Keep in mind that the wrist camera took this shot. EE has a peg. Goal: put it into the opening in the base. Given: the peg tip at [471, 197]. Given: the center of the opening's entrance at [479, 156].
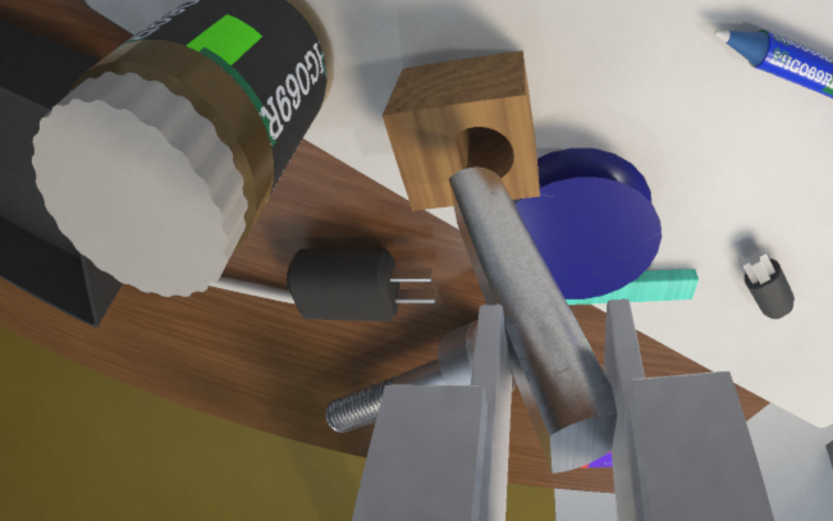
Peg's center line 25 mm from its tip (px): [498, 260]
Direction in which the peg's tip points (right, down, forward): [-0.30, -0.58, 0.76]
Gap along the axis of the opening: 18 mm
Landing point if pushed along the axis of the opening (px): [475, 158]
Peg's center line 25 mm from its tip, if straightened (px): [465, 266]
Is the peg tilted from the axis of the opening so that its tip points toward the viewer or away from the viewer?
Away
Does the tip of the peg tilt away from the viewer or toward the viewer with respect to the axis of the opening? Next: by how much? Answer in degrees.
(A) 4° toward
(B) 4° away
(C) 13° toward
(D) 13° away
B
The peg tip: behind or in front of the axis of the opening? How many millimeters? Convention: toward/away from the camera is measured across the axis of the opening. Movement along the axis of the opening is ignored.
1 mm behind
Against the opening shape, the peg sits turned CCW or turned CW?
CW
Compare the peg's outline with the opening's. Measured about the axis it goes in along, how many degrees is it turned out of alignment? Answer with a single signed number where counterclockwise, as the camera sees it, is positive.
-3 degrees
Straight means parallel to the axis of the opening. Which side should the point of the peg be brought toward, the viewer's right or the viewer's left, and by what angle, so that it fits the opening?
The viewer's right, 17°
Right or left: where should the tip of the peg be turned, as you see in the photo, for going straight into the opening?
right
